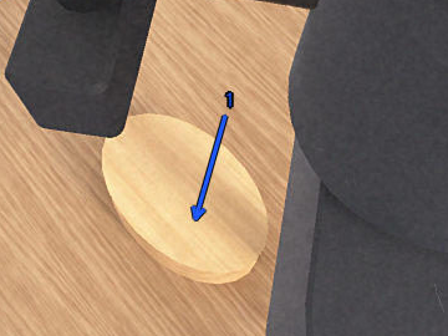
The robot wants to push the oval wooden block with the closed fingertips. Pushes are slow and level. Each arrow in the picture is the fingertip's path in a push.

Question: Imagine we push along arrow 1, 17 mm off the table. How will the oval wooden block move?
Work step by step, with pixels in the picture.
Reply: The push goes from (224, 116) to (195, 218).
In the picture, it goes mostly down.
The center of mass is at (182, 197).
The push's line passes right of the center of mass.
Pushing down, right of the center of mass, turns it clockwise.
Answer: It slides, and turns clockwise by about 20° (seen from above).
